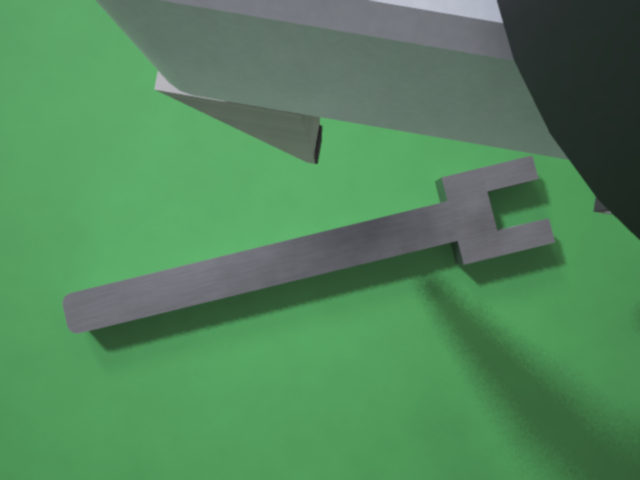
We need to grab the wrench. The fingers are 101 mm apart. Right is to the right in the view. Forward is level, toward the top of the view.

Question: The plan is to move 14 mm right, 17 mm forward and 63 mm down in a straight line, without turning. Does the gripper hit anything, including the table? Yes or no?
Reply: Yes
